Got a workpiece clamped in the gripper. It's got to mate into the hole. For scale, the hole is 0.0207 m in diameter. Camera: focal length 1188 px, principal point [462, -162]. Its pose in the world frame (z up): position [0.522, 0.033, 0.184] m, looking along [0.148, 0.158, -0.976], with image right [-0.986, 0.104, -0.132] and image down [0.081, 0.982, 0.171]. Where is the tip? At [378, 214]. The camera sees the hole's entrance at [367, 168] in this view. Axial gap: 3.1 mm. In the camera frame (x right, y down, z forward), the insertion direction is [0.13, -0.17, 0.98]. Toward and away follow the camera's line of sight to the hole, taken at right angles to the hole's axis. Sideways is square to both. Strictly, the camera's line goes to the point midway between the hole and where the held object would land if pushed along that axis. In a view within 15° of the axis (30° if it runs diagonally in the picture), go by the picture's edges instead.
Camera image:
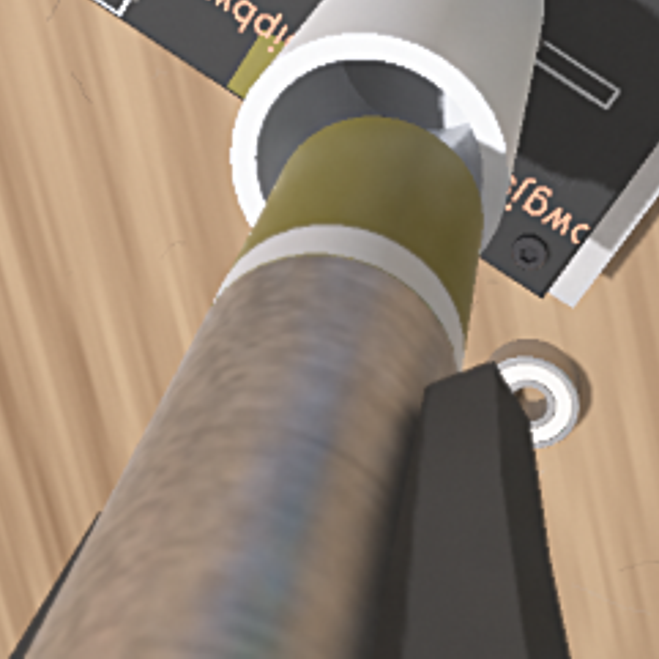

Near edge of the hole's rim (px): [411, 69]
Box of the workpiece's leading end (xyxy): [275, 114, 483, 310]
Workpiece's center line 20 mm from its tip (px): [332, 354]
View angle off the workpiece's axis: 29°
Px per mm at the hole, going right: 11.3
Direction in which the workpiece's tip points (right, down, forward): [0.09, -0.18, 0.98]
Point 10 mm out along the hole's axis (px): [341, 223]
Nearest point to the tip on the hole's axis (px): [360, 184]
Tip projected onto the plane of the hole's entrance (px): [385, 197]
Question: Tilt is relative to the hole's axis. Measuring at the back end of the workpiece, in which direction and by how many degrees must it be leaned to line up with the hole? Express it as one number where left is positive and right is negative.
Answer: +2°
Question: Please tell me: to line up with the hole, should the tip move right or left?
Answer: Left
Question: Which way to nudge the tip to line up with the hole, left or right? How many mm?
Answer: 2 mm left
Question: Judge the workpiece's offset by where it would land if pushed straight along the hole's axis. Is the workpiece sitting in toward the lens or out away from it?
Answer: out
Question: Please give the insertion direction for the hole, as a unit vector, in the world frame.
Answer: [0.00, 0.00, -1.00]
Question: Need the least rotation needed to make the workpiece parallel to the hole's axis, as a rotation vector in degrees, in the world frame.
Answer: [1, 2, 0]
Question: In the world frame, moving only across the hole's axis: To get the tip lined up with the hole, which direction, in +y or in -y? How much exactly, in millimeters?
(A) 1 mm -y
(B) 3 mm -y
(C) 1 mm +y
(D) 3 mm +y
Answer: B
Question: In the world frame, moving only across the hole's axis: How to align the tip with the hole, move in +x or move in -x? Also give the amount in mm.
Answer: 1 mm +x
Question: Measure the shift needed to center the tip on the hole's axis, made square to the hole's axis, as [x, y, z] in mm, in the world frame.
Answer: [1.3, -2.8, 0.0]
